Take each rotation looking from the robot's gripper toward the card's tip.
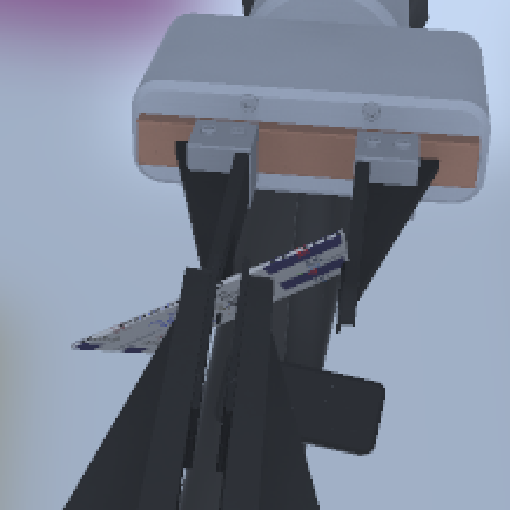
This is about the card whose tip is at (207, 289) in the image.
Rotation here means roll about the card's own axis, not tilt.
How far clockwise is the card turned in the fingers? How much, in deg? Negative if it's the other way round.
27.3

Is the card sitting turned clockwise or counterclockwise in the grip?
clockwise

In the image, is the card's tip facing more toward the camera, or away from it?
toward
